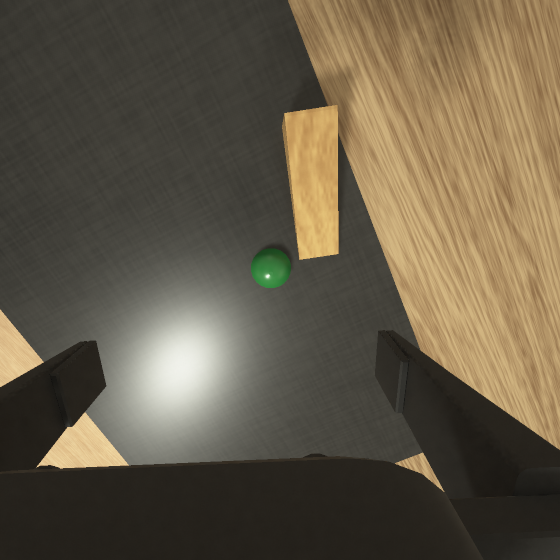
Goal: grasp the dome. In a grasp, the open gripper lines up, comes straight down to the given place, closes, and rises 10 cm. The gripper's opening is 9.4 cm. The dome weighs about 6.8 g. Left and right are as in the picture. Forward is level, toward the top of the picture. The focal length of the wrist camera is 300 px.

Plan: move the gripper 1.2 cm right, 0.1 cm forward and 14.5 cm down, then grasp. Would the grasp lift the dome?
No.

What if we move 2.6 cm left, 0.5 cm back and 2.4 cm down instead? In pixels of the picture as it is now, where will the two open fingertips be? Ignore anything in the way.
[72, 341] and [295, 333]

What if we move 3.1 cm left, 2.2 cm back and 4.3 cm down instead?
[93, 354] and [282, 348]
